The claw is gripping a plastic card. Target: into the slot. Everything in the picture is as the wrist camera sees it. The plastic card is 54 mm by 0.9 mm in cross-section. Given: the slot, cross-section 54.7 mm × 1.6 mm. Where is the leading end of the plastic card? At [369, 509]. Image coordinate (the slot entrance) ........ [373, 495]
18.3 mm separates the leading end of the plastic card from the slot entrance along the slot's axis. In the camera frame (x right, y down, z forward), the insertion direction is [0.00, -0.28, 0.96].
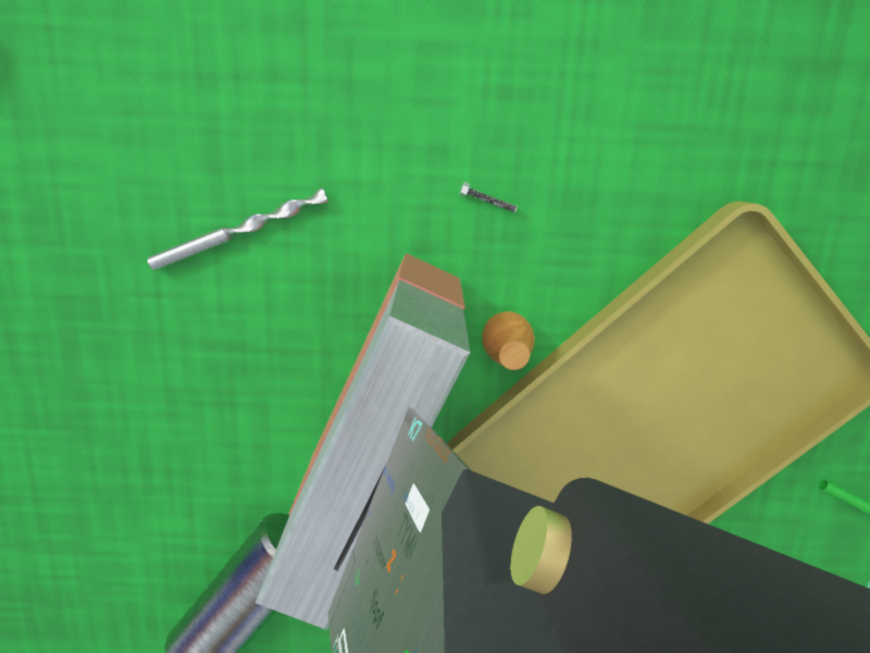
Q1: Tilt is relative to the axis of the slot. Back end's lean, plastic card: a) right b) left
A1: a
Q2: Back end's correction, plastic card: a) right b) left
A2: b
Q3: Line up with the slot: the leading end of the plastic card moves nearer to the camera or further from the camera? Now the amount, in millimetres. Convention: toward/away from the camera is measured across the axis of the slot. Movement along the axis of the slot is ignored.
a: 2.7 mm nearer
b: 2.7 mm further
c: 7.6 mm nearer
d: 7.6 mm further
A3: d
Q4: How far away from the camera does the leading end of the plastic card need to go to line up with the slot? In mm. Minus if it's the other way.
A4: 7.6
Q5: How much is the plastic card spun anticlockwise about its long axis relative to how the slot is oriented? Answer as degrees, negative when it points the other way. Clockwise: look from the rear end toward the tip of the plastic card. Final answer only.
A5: 1.8
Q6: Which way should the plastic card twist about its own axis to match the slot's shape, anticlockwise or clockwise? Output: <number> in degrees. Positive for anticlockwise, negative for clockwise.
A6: -1.8
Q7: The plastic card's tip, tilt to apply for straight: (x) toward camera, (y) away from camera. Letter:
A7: x
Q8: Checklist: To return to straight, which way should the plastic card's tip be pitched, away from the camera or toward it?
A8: The tip should be pitched 14.8° toward the camera.
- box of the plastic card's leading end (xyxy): [329, 411, 409, 608]
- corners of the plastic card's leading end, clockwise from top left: [406, 411], [409, 412], [333, 608], [329, 607]
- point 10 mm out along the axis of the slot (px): [369, 516]
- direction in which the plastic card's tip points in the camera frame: [-0.23, -0.07, 0.97]
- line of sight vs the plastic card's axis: 21.8°
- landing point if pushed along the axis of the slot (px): [376, 471]
